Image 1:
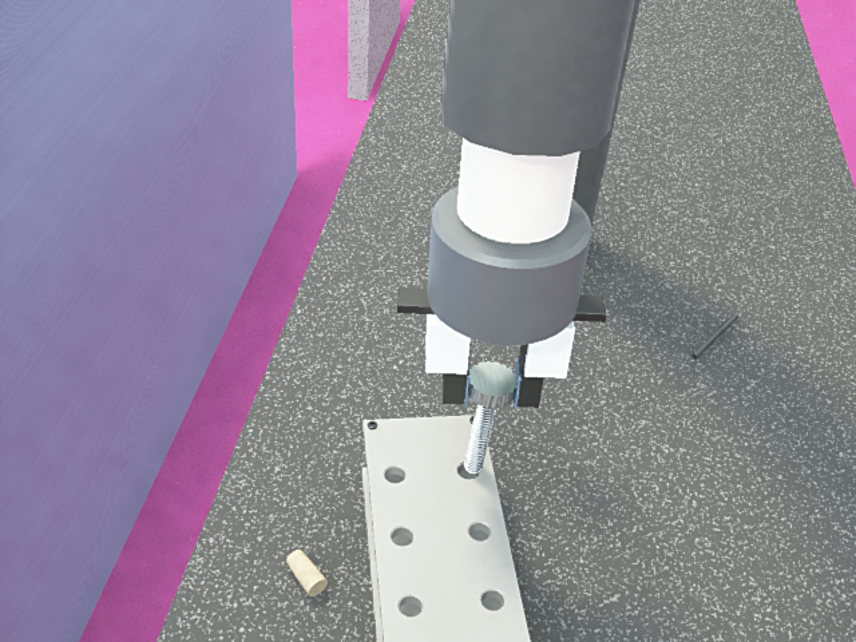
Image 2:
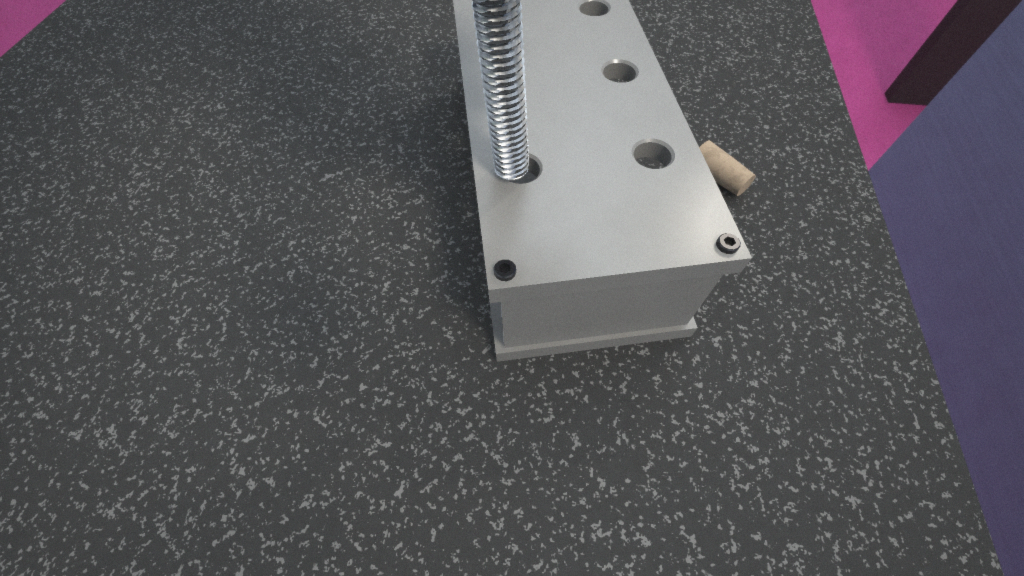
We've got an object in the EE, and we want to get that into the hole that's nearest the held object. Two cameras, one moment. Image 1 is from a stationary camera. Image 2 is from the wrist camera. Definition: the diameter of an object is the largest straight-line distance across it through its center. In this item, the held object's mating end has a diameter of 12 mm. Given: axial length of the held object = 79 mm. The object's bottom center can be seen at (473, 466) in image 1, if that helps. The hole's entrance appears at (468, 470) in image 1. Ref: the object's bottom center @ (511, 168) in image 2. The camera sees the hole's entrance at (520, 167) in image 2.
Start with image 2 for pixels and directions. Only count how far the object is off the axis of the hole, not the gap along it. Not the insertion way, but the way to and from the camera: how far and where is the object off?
1.8 mm too close to the camera

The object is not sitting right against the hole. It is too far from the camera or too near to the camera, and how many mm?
Too near to the camera, by 1.8 mm.

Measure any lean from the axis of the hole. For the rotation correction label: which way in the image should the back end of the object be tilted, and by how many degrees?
Right, 3°

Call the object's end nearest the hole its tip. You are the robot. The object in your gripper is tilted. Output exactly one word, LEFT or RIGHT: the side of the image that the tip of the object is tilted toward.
RIGHT

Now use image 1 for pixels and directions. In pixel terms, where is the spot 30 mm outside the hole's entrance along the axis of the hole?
(472, 438)

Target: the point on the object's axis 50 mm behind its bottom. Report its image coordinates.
(485, 412)

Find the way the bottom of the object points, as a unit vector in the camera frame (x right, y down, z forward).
[-0.12, 0.74, 0.67]

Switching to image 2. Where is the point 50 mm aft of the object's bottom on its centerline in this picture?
(497, 16)

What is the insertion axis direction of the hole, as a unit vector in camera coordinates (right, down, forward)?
[0.02, 0.50, 0.86]

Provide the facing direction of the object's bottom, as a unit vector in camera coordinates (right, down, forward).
[0.07, 0.50, 0.86]

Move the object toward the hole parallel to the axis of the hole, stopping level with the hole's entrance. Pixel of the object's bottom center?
(511, 171)

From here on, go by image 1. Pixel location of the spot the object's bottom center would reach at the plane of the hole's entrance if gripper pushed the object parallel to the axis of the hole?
(472, 468)

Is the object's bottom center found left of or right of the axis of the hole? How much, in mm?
right, 2.8 mm

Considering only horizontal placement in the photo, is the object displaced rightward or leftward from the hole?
It's displaced rightward.
